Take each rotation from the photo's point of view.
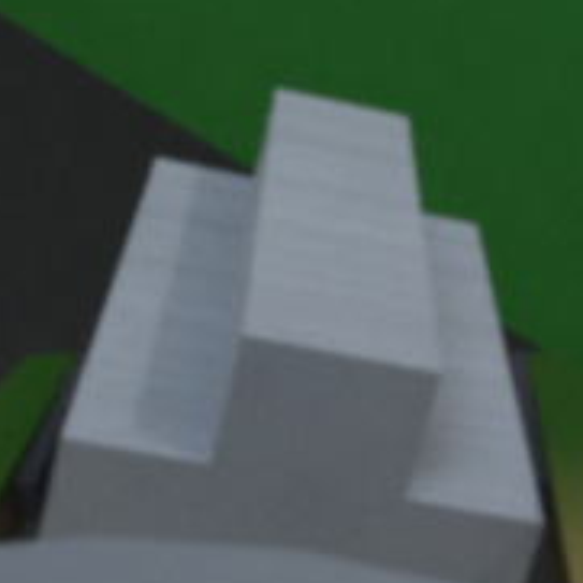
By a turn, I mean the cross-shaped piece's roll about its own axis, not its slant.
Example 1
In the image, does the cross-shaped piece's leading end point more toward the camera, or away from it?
Away
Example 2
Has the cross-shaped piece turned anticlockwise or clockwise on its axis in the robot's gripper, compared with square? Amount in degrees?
14° clockwise
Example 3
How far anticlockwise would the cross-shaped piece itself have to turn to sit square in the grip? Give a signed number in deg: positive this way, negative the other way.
14
